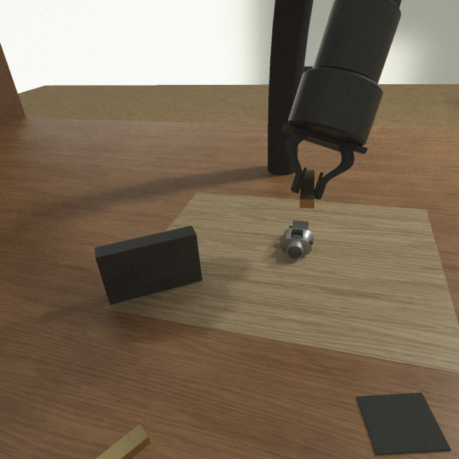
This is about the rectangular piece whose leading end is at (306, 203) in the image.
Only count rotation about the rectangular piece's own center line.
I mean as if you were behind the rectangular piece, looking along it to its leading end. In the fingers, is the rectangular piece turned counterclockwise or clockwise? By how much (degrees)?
18 degrees clockwise
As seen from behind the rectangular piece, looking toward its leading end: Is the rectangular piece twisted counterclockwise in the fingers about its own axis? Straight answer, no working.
no
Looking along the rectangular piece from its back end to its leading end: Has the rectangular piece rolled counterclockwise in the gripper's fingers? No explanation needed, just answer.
no
